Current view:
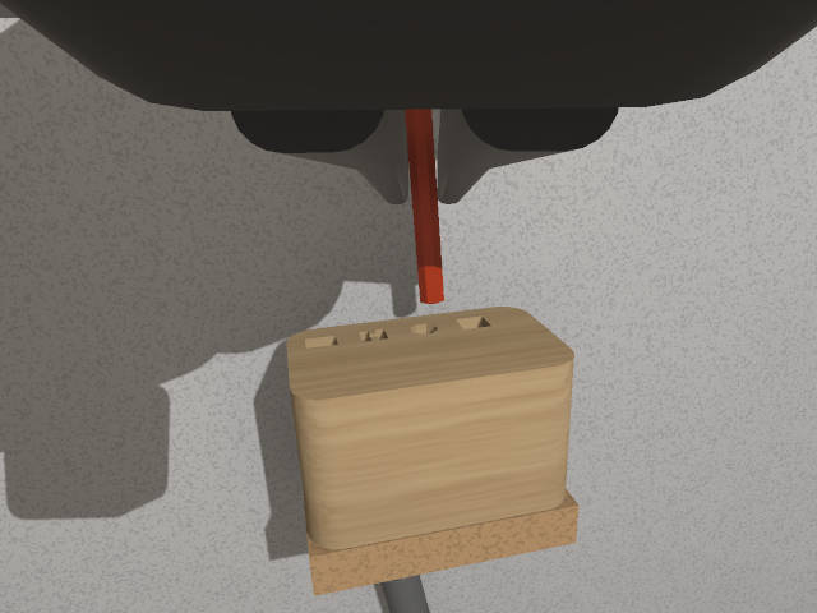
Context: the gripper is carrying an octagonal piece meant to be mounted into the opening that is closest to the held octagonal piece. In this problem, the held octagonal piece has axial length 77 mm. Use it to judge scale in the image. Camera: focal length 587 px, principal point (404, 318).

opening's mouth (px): (424, 328)
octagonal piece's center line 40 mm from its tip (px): (421, 154)
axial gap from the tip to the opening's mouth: 9 mm
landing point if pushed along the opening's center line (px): (433, 329)

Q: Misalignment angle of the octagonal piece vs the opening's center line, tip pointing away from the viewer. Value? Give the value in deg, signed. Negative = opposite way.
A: 0

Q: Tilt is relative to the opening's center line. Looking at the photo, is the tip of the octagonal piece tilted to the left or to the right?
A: To the right.
